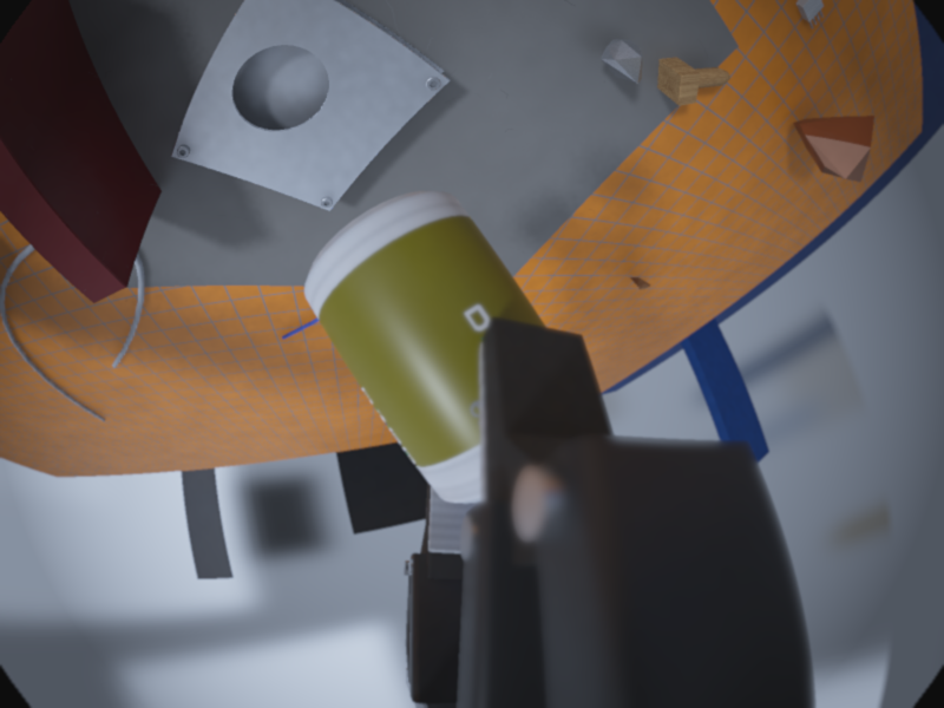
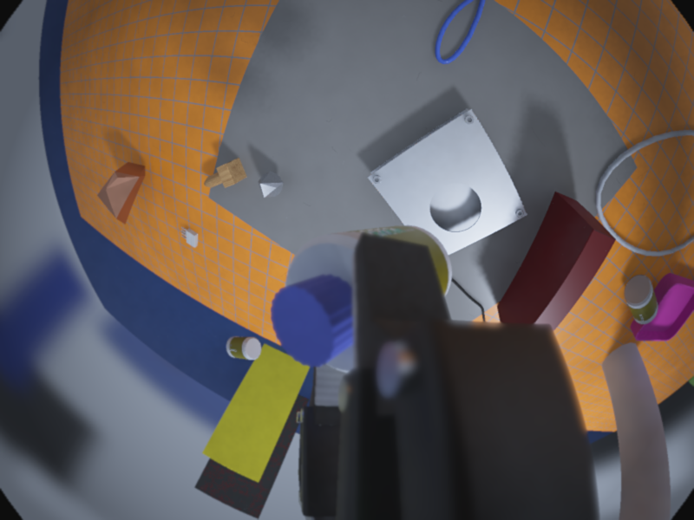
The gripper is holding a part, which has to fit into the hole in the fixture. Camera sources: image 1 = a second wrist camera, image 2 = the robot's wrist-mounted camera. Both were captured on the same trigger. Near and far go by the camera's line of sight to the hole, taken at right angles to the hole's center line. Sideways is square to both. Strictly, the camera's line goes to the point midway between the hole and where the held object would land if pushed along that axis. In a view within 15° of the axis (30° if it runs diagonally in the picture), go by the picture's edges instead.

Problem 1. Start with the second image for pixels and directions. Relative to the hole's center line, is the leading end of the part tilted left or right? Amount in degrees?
Right, 13.8°
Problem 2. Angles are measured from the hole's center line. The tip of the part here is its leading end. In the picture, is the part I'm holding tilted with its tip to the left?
No
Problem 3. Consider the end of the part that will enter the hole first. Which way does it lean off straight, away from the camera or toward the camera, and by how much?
Away from the camera, 25.9°
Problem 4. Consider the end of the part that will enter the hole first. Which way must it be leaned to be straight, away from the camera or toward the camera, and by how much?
Toward the camera, 25.9°
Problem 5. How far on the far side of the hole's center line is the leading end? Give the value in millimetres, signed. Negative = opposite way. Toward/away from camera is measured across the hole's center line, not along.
-15.3
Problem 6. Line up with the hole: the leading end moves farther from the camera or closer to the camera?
Farther
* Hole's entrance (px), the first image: (279, 90)
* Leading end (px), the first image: (378, 244)
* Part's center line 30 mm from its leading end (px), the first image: (456, 360)
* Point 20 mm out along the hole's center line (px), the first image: (272, 110)
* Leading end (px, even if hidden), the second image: (408, 270)
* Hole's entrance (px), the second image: (455, 208)
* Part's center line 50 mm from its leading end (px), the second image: (339, 307)
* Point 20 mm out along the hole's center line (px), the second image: (458, 220)
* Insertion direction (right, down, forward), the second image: [0.27, -0.57, 0.78]
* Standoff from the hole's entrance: 94.7 mm
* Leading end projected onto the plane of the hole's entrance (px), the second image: (417, 192)
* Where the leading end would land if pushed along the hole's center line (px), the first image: (358, 83)
